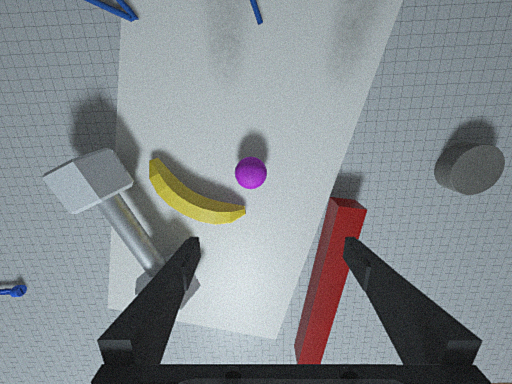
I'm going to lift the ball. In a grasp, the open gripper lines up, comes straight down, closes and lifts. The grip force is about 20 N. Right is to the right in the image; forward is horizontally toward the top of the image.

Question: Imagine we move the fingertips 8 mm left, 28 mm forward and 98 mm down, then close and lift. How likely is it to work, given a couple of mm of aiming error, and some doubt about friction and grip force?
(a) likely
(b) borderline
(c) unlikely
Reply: b

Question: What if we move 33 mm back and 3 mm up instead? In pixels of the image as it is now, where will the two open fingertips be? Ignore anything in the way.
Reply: [203, 290] and [339, 290]

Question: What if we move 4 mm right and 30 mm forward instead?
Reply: [203, 204] and [356, 204]

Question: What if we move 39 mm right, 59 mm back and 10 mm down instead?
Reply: [258, 305] and [379, 305]

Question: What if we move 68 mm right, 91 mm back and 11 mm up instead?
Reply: [297, 361] and [425, 361]

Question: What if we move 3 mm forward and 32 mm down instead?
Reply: [210, 221] and [329, 221]

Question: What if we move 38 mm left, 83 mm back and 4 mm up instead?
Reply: [158, 344] and [282, 344]

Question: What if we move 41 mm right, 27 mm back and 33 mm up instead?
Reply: [262, 321] and [431, 321]

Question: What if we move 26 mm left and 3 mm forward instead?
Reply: [161, 243] and [305, 243]
